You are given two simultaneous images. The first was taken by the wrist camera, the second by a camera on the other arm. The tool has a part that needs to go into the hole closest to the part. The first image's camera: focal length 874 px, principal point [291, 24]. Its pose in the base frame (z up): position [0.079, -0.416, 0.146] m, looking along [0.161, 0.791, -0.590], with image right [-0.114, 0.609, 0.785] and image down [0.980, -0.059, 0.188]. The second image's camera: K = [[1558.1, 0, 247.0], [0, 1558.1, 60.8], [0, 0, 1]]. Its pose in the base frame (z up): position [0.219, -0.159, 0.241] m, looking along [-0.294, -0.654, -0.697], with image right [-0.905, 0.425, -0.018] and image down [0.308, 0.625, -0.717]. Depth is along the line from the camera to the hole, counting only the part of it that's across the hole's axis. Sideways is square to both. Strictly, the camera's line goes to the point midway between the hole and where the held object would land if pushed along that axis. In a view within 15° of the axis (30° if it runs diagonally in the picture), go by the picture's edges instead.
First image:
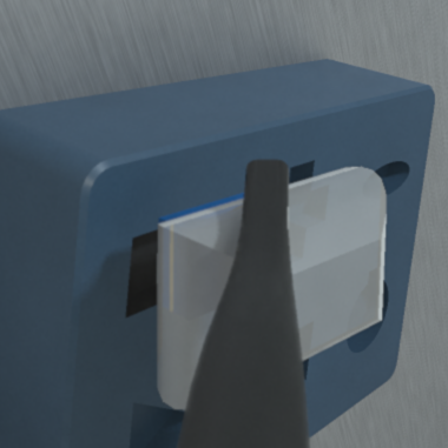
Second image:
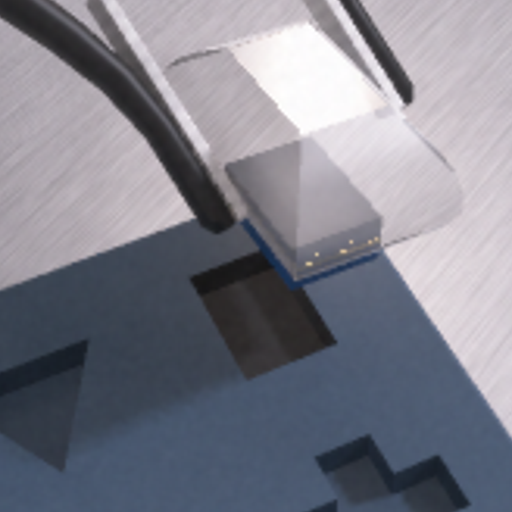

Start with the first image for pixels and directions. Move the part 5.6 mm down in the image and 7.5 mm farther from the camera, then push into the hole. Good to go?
No. Tilt the part's rear end 8.1° farther from the camera, pivoting on its leading end. Twist it 2.3° clockwise, as seen from its rear end. Then make that move, and slide it straight in.
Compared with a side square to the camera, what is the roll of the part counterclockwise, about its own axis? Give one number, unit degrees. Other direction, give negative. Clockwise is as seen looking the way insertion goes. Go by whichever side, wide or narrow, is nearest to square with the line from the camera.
32.1
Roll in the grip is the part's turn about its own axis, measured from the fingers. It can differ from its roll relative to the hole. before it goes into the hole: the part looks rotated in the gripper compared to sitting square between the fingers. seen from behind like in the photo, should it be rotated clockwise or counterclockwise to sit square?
counterclockwise
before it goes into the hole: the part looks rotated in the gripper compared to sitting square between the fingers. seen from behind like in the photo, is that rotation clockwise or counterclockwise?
clockwise
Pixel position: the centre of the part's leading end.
[205, 243]
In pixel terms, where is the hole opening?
[172, 261]
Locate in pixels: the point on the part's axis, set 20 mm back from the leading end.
[282, 277]
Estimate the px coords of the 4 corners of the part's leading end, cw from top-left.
[158, 217], [248, 191], [246, 266], [158, 299]
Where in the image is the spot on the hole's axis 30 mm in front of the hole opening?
[293, 321]
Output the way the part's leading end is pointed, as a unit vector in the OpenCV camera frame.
[-0.71, -0.12, 0.69]
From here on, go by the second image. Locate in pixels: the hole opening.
[261, 309]
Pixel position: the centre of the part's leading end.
[300, 233]
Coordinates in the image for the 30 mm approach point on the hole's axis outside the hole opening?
[259, 187]
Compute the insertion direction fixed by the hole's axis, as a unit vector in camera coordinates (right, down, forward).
[0.02, 0.72, 0.70]
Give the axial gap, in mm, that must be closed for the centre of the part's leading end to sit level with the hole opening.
10.9 mm
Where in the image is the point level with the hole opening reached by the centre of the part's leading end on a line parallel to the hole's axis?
[300, 275]
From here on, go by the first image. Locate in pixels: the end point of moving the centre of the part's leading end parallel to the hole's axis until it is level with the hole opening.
[163, 224]
